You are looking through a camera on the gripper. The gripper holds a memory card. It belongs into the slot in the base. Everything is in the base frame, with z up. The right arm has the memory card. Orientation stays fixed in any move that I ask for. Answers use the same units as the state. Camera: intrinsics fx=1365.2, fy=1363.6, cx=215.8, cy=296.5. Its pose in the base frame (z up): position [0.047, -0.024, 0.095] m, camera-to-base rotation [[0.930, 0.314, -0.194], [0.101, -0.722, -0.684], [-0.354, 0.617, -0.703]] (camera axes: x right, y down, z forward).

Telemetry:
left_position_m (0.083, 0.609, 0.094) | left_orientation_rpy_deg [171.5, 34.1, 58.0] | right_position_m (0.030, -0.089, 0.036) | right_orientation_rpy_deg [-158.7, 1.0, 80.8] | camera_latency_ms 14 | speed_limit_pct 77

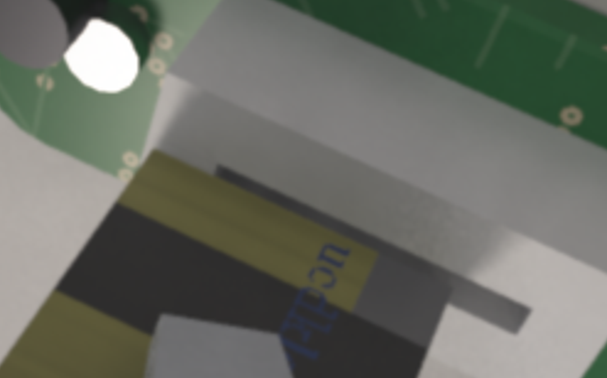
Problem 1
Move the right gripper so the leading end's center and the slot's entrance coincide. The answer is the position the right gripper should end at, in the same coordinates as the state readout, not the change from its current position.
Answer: (0.035, -0.089, 0.036)
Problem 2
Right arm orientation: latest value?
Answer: [-158.7, 1.0, 80.8]
